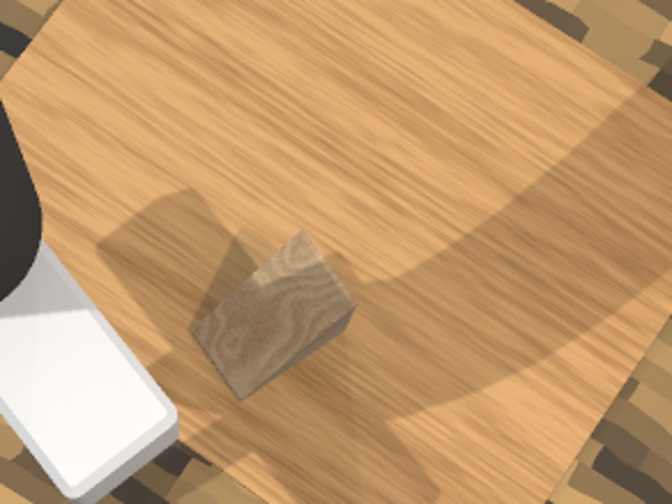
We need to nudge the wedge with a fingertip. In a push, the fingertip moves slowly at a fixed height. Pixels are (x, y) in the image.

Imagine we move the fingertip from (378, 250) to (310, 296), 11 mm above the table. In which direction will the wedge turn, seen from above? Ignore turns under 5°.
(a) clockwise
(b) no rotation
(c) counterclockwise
b
